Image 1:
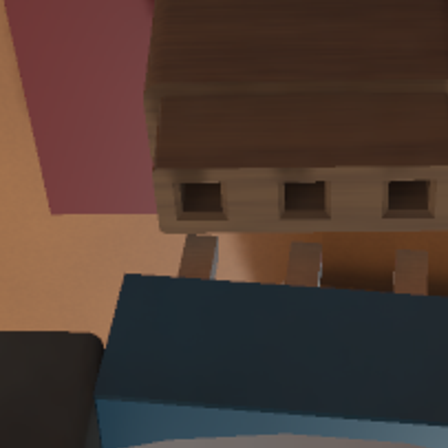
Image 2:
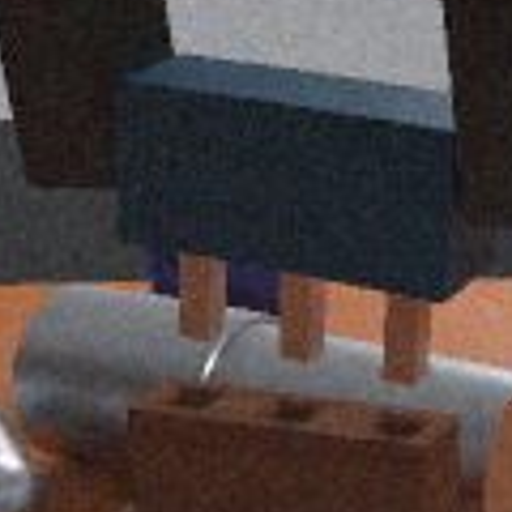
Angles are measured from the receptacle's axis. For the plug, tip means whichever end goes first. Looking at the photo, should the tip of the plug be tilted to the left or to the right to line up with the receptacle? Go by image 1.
To the left.
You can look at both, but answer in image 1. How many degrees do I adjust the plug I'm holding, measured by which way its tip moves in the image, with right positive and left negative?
-5°
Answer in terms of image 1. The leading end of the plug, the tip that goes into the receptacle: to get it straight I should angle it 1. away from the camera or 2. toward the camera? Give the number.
2
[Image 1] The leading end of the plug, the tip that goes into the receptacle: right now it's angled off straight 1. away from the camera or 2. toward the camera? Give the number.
1
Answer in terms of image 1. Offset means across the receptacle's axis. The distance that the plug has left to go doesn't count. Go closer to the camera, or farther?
Closer.
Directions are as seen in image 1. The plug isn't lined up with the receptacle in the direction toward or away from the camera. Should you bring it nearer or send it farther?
Nearer
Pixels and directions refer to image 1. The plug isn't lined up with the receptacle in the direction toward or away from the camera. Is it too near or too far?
Too far
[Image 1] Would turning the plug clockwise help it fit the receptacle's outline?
No.
